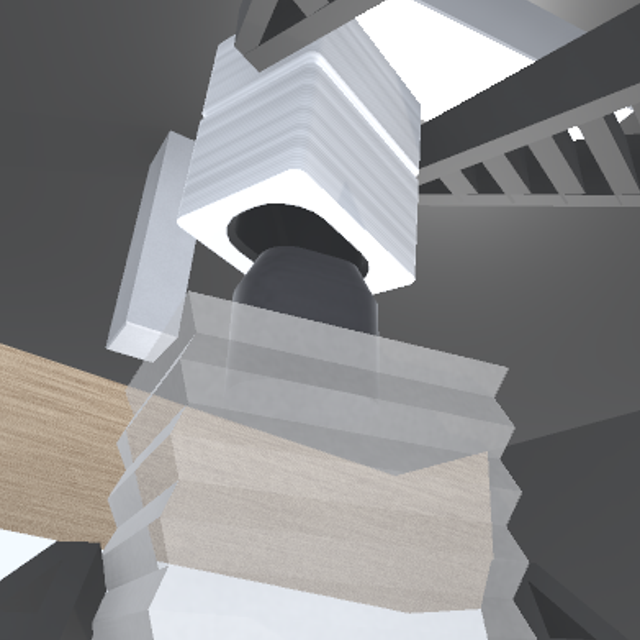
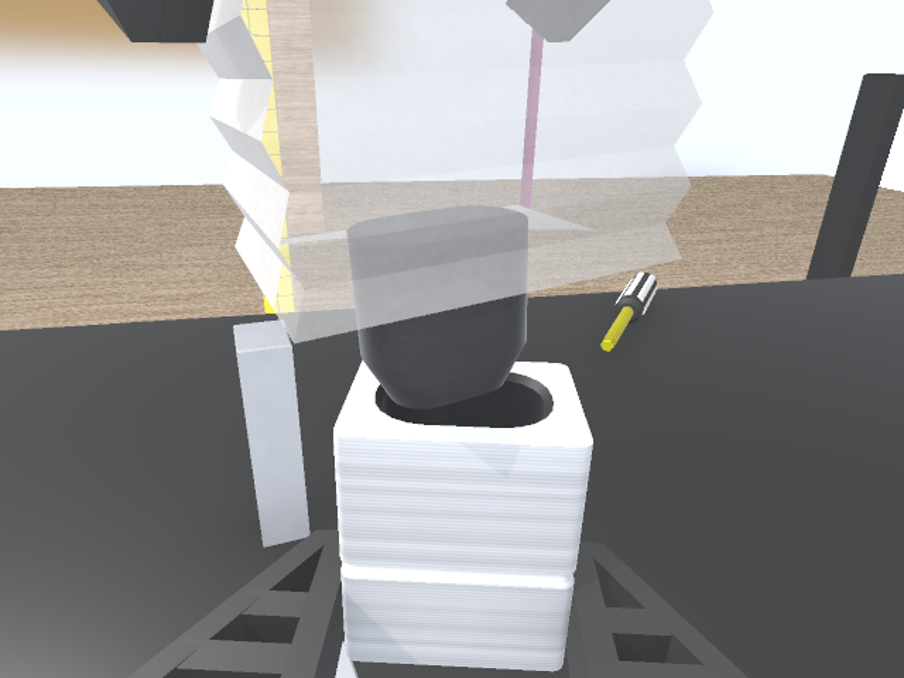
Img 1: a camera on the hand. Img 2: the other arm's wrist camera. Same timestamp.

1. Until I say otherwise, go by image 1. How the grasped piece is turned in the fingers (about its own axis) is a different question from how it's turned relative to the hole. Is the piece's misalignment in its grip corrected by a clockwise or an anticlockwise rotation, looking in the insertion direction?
Anticlockwise

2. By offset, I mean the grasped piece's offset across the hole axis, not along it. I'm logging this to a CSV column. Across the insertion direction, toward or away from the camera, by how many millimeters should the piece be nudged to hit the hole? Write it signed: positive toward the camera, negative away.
1.6

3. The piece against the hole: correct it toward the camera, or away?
toward the camera

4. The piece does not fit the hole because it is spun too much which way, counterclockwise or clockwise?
counterclockwise

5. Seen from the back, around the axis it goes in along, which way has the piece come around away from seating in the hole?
Counterclockwise

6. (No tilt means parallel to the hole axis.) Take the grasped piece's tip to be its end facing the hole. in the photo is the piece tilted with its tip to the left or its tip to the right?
left

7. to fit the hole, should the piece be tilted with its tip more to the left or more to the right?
right

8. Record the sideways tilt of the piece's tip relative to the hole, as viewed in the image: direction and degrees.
Left, 4.2°

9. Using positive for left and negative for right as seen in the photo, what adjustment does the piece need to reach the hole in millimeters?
+1.3 mm
